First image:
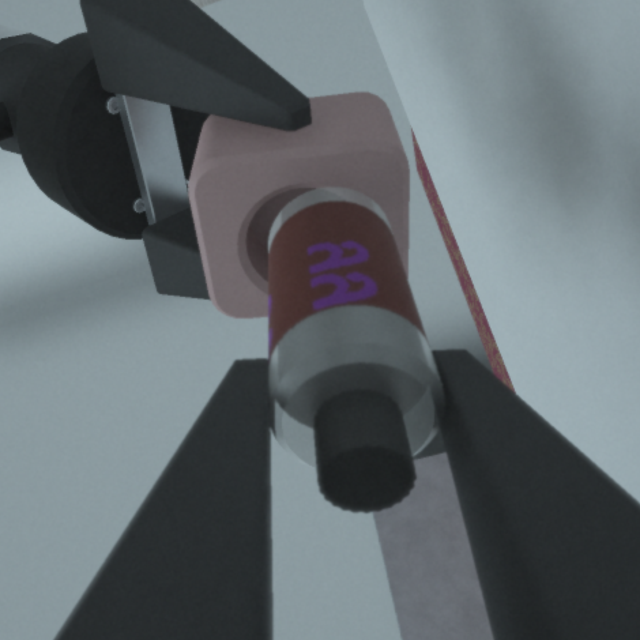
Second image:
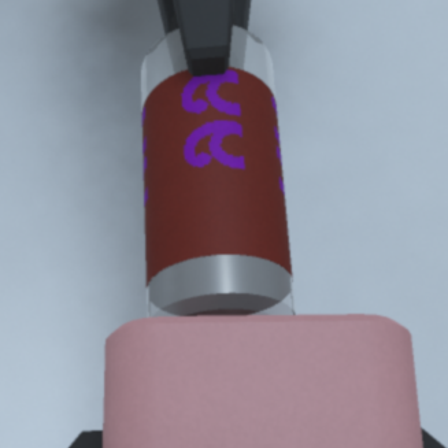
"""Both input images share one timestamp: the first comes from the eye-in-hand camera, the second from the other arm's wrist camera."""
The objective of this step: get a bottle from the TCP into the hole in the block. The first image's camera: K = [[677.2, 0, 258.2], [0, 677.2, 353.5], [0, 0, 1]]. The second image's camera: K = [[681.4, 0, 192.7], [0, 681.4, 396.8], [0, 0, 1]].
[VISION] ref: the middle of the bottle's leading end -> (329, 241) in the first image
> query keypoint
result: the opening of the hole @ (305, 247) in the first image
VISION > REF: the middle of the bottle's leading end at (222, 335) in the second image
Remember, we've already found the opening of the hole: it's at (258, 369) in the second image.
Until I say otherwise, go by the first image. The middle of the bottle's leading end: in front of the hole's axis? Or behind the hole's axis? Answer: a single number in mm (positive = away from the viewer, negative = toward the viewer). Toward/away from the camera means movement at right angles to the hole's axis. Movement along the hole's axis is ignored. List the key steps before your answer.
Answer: The first image: leading end at (329, 241), hole at (305, 247)
The second image: leading end at (222, 335), hole at (258, 369)
Let g be the gap along the axis, d the offset away from the first image's camera, and s the offset to the right in the first image
s ≈ 5.6 mm
In the first image it looks -1.0 mm out along the axis: 0.5 g + 0.87 d - 0.03 s = -1.0
In the second image it looks 6.6 mm out along the axis: 0.95 g - 0.03 d - 0.31 s = 6.6
Solving: g = 8.6 mm, d = -5.9 mm
=> -5.9
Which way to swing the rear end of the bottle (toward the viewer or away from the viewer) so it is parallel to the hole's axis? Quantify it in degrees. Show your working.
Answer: If it were straight, the bottle would be seen about 30° from end-on
It's seen about 28° from end-on
Its rear end leans 30 - 28 = 2° toward the viewer, so its leading end points away from the viewer
=> Away, 2°
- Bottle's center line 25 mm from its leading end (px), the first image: (338, 300)
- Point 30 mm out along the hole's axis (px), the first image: (310, 320)
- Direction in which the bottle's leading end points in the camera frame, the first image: [0.01, -0.60, 0.80]
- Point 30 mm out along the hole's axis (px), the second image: (252, 215)
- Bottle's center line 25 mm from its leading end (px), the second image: (215, 216)
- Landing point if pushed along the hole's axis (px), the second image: (223, 378)
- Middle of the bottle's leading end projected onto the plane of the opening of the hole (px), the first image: (327, 223)
